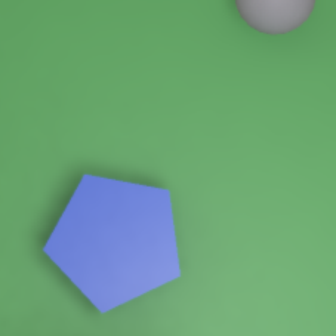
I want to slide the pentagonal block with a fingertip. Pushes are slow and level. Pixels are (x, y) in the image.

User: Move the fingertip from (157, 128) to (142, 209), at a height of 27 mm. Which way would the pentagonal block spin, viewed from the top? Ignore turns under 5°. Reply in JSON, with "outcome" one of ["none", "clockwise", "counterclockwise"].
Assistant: {"outcome": "clockwise"}
